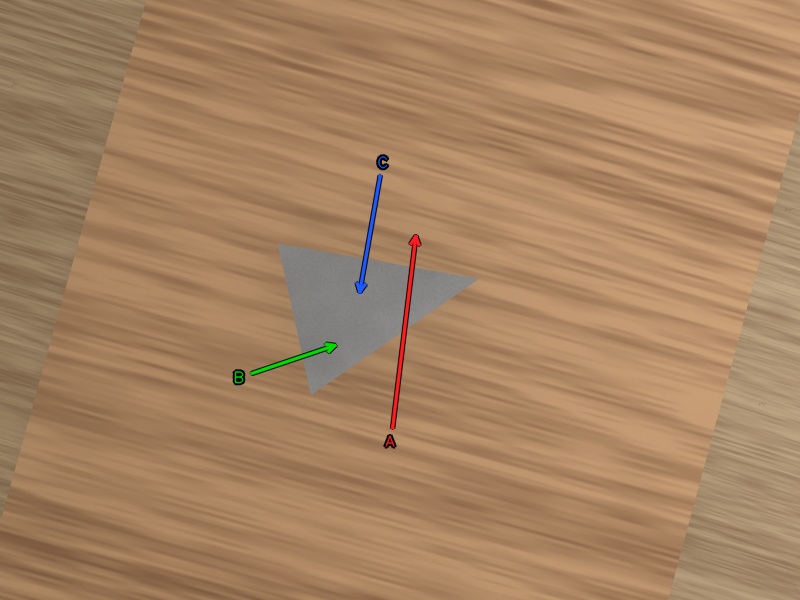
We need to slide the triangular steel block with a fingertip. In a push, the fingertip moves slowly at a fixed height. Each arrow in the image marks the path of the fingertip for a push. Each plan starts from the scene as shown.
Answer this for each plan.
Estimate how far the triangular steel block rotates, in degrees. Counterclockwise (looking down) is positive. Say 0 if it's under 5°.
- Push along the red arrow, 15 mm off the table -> 41
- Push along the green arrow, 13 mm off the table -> 19
